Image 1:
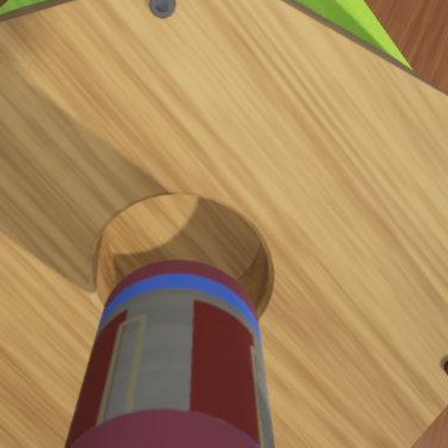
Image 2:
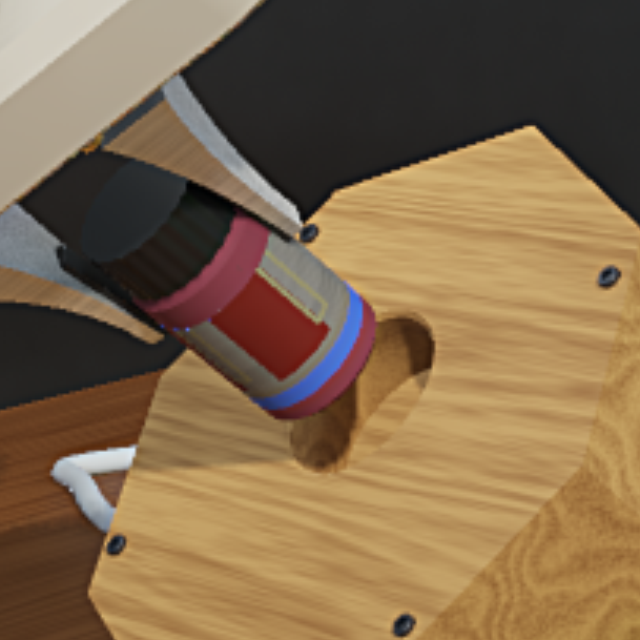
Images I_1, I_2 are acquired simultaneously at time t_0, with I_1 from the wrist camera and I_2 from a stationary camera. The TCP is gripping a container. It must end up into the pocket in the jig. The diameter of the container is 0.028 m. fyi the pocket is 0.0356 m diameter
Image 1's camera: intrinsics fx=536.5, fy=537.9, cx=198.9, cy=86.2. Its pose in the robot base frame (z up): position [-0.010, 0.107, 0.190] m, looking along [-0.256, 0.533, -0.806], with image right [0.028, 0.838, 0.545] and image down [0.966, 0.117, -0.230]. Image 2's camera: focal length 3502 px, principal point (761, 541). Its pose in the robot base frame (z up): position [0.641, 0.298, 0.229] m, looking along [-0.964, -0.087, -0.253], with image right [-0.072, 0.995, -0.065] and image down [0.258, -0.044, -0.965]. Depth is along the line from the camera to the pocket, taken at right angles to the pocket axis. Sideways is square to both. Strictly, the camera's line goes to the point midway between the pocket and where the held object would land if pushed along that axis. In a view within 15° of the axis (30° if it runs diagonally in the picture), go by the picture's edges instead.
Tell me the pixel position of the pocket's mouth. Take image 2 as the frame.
(358, 391)

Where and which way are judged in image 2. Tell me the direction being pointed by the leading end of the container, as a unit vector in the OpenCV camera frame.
[0.58, 0.53, 0.63]

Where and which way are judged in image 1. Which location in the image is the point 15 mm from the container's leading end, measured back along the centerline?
(175, 388)

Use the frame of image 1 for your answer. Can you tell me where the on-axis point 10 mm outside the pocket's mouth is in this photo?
(176, 311)

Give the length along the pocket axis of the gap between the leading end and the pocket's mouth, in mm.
10.5

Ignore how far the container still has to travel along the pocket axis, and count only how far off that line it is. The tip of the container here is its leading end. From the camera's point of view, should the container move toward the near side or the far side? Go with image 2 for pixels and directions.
Toward the far side.

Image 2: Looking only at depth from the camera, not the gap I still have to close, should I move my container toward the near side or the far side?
Toward the far side.

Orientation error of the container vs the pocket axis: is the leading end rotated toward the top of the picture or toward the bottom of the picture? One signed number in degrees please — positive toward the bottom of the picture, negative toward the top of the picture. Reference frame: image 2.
0

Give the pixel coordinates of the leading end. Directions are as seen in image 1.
(180, 320)

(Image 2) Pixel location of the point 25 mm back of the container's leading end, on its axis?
(236, 288)

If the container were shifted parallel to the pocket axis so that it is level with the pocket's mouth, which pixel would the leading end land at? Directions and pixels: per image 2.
(361, 394)

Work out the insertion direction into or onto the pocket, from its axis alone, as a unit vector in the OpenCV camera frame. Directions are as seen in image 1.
[0.02, -0.28, 0.96]

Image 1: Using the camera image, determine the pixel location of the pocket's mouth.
(179, 277)

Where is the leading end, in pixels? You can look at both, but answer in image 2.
(325, 364)

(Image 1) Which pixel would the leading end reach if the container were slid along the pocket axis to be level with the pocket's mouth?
(183, 284)
